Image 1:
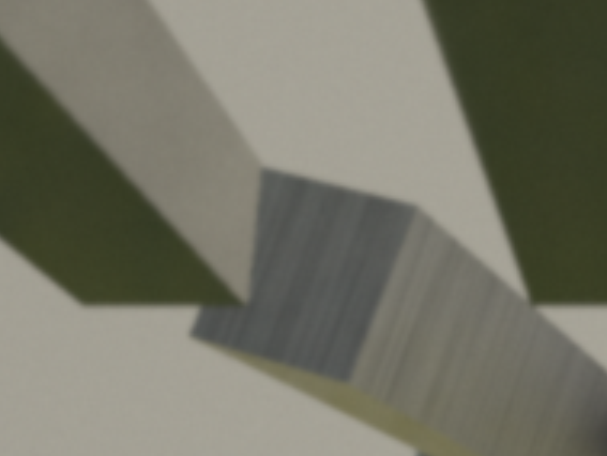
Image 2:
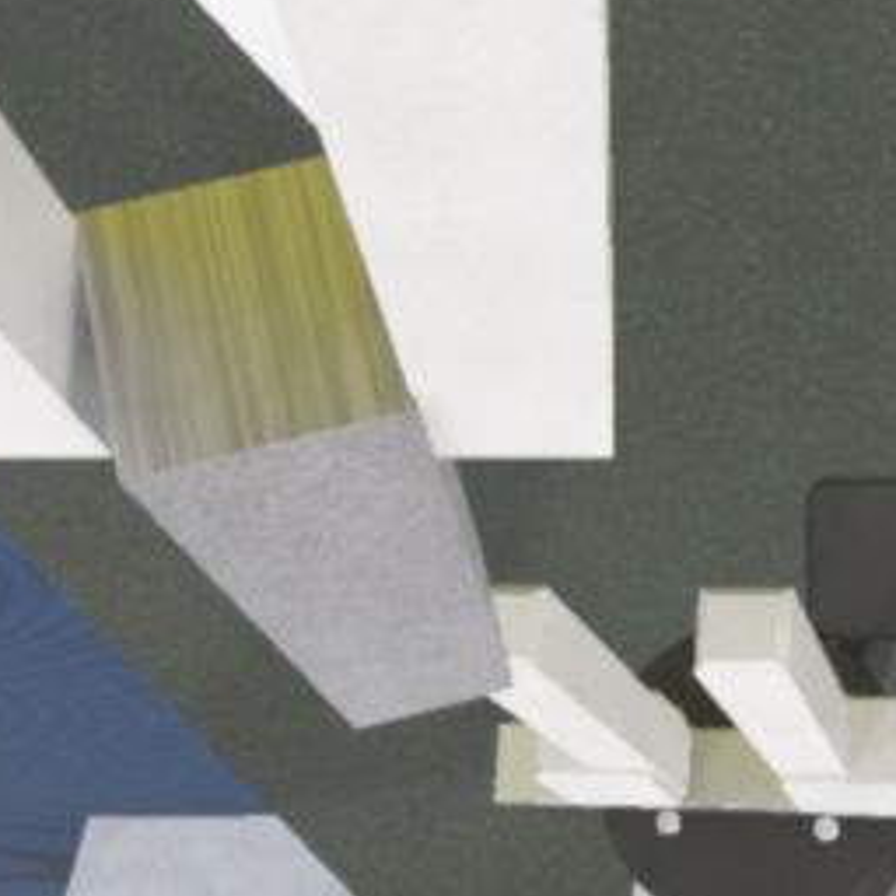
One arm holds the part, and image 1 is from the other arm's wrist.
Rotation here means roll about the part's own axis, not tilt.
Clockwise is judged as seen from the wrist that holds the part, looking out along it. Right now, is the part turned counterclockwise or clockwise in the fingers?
Counterclockwise
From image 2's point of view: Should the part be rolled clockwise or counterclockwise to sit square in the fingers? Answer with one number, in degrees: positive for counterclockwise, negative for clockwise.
-15
